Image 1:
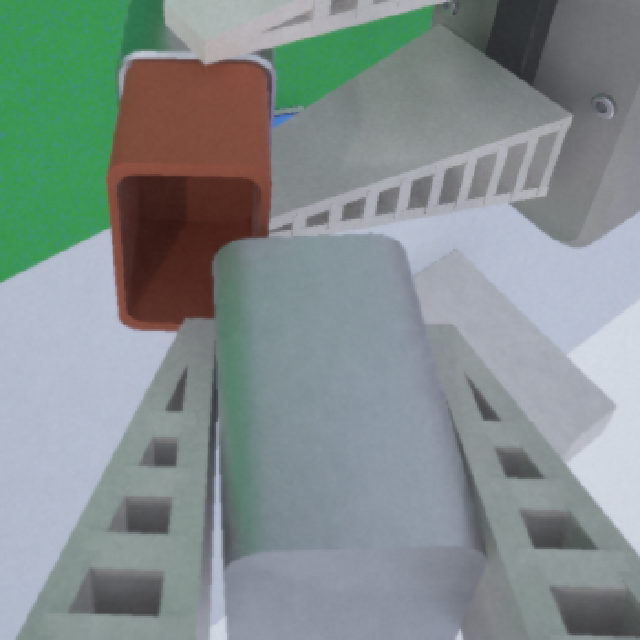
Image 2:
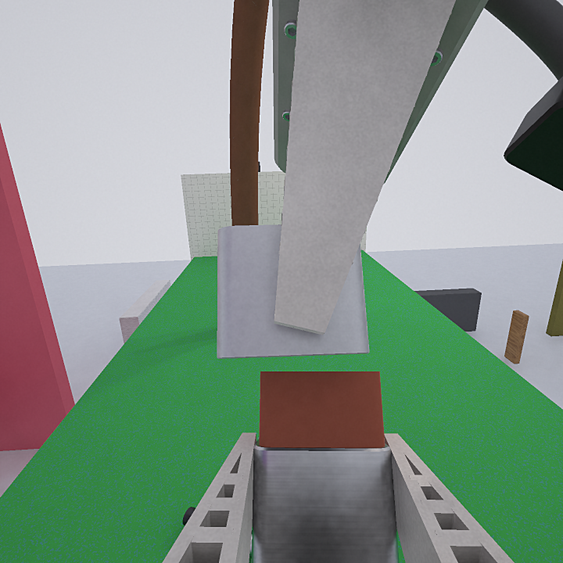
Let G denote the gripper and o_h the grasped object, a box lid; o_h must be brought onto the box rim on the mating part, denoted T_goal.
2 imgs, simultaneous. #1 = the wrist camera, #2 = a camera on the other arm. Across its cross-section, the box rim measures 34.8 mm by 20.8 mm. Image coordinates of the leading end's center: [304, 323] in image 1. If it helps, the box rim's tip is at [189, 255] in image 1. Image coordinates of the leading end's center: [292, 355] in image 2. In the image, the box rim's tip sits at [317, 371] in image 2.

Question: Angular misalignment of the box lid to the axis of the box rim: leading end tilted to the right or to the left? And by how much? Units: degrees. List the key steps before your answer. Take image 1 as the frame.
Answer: Leading end at [304, 323]
30 mm back along its center line: [339, 588]
If it were straight, that would be at [325, 584]
The difference has a component of 14.6 px to the right
At about 9.64 px/mm, that's 14.6 / 9.64 = 1.5 mm
Its back end leans asin(1.5 / 30) = 3° that way, so its leading end points to the left
So: 3 degrees left

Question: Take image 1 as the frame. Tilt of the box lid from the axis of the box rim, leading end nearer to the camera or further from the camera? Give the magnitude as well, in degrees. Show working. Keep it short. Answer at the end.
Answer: If it were straight, the box lid would be seen about 56° from end-on
It's seen about 59° from end-on
Its back end leans 59 - 56 = 3° further from the camera, so its leading end points nearer to the camera
So: 3 degrees nearer

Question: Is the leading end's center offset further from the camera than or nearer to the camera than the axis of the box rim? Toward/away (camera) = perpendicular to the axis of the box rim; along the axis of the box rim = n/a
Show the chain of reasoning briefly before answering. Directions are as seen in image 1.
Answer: Image 1: leading end at [304, 323], box rim at [189, 255]
Image 2: leading end at [292, 355], box rim at [317, 371]
Let g be the gap along the axis, d the offset away from image 1's camera, and s the offset to the right in image 1
s ≈ 15.5 mm
In image 1 it looks 7.8 mm out along the axis: 0.79 g + 0.61 d - 0.05 s = 7.8
In image 2 it looks -6.8 mm across the axis (right is positive): -0.99 d + 0.12 s = -6.8
Solving: g = 4.1 mm, d = 8.7 mm
So: further

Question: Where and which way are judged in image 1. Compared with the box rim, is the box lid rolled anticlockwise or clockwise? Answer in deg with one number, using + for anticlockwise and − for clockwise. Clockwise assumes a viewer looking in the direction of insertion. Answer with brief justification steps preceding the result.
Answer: Across its leading end, its midline runs from [215, 326] to [393, 320]
Matched to the box rim, that would run from [215, 324] to [393, 322]
So it's rolled about 2° anticlockwise
So: 2

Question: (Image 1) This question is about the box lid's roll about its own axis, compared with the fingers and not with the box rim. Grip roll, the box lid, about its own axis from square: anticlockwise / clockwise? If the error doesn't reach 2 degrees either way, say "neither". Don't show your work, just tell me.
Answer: neither

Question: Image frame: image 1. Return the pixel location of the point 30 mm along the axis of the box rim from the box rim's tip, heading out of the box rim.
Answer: [175, 497]

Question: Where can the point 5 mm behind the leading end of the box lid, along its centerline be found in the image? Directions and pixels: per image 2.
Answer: [291, 337]

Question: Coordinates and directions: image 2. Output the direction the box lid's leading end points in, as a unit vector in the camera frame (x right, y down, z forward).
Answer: [0.03, 0.98, -0.20]

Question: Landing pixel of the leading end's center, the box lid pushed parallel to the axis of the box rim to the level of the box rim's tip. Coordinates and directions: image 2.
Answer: [292, 371]

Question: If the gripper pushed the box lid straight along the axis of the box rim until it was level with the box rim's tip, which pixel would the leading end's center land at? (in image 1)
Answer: [302, 296]
